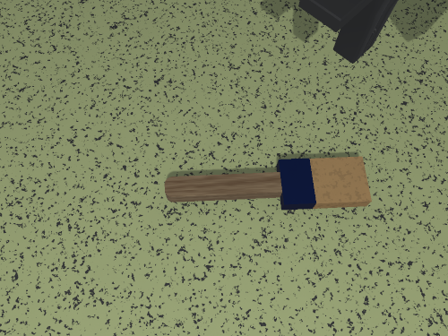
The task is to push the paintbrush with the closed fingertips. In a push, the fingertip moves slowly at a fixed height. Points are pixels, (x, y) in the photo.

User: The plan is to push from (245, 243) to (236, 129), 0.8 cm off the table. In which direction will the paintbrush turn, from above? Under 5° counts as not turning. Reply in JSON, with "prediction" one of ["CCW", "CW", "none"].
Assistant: {"prediction": "CW"}

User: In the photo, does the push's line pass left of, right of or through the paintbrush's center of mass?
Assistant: Left of it

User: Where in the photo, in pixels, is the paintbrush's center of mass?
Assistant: (281, 184)

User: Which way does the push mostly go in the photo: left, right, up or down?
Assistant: up
